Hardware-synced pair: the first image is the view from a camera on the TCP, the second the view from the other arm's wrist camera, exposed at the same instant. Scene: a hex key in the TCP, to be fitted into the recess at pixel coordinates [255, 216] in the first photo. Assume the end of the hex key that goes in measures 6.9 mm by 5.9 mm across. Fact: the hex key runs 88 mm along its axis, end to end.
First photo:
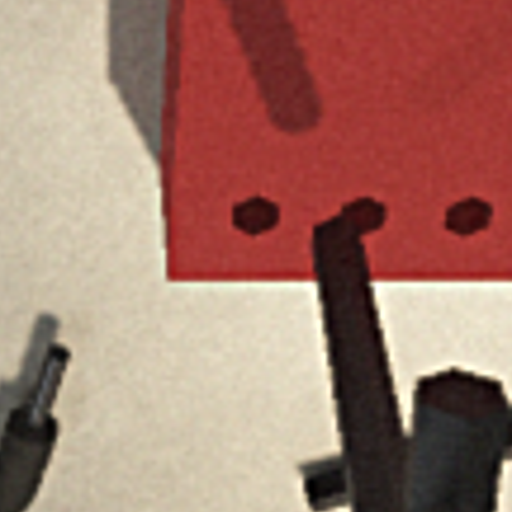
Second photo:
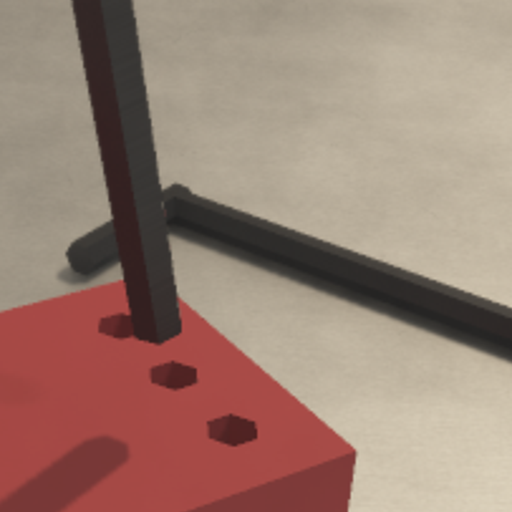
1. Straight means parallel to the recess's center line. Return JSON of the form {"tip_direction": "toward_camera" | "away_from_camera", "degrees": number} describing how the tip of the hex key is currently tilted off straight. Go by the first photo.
{"tip_direction": "away_from_camera", "degrees": 14}
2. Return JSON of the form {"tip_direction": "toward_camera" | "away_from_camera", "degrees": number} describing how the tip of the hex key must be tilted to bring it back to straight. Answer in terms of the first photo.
{"tip_direction": "toward_camera", "degrees": 14}
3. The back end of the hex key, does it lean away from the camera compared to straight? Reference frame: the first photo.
No
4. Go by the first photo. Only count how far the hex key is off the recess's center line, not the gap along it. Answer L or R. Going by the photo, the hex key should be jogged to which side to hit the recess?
L
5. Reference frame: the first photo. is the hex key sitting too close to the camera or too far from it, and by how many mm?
too close to the camera, 5 mm
